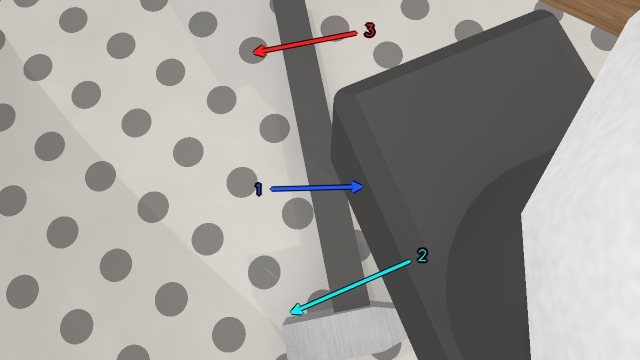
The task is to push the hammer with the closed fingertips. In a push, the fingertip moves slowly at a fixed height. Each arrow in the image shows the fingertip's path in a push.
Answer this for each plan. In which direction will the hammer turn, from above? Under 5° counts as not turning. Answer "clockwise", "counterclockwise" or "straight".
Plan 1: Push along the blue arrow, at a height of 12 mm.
clockwise
